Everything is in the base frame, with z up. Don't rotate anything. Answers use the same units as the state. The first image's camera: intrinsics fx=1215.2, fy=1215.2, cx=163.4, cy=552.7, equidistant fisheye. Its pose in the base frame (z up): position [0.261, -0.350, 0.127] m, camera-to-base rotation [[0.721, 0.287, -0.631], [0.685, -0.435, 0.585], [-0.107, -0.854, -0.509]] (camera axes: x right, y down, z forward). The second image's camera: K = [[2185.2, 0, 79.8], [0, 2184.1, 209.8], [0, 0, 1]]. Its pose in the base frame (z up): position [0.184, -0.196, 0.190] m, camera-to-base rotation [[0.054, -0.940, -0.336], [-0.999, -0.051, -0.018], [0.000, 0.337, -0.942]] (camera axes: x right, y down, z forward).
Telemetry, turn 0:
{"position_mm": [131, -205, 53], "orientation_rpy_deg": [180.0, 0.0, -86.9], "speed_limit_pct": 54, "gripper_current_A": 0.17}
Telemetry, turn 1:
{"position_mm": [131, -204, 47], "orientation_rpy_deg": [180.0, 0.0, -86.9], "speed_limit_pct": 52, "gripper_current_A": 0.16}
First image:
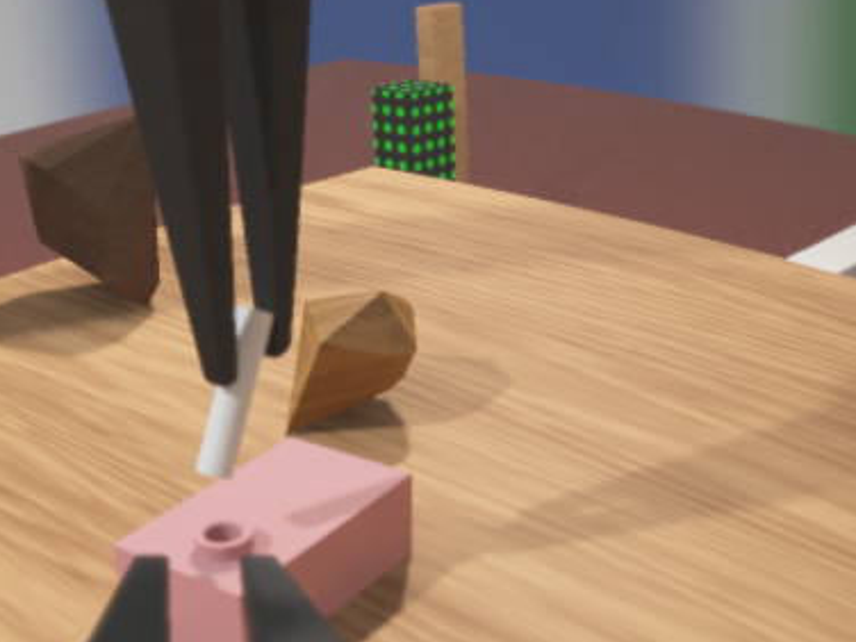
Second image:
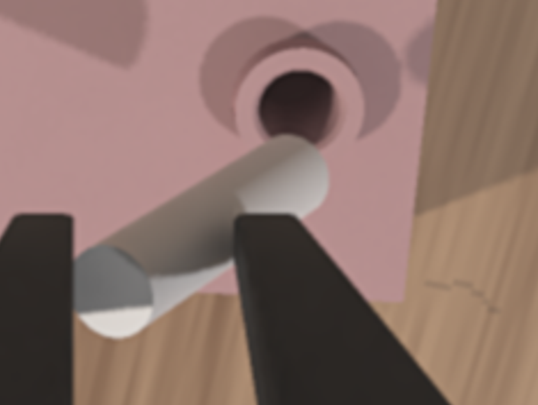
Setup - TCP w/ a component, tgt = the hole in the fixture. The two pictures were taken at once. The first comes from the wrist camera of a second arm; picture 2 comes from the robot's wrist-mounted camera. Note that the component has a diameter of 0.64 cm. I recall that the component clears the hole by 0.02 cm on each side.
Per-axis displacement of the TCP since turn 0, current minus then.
[0, 1, -6]
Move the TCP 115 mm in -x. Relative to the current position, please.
[-115, 0, 0]
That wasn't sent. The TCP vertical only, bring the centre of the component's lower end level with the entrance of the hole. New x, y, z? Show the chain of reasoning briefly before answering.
Now at [131, -204, 47]
Move by [0, 0, -10]
x: 131 + 0 = 131
y: -204 + 0 = -204
z: 47 - 10 = 37
So: [131, -204, 37]
